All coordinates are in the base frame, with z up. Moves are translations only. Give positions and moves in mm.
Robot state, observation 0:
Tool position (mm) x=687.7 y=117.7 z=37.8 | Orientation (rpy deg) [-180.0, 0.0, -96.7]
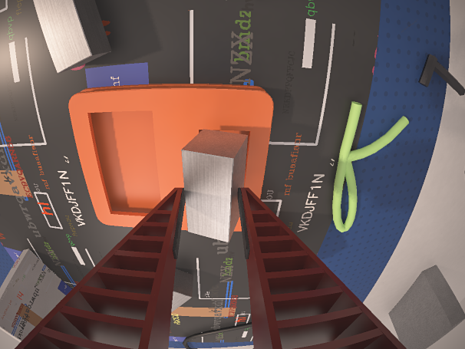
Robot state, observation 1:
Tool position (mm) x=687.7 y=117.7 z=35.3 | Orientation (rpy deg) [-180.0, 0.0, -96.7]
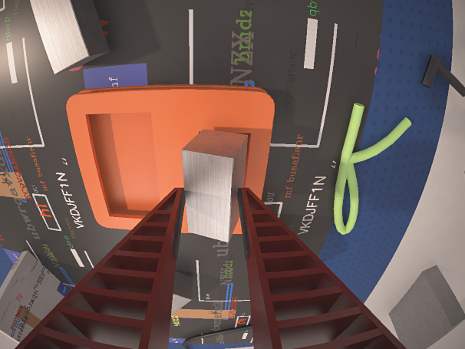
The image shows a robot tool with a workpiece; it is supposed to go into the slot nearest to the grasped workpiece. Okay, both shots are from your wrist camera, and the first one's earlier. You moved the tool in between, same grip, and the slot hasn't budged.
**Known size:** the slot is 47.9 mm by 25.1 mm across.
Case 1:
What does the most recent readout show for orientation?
[-180.0, 0.0, -96.7]
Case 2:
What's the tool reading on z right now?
35.3 mm
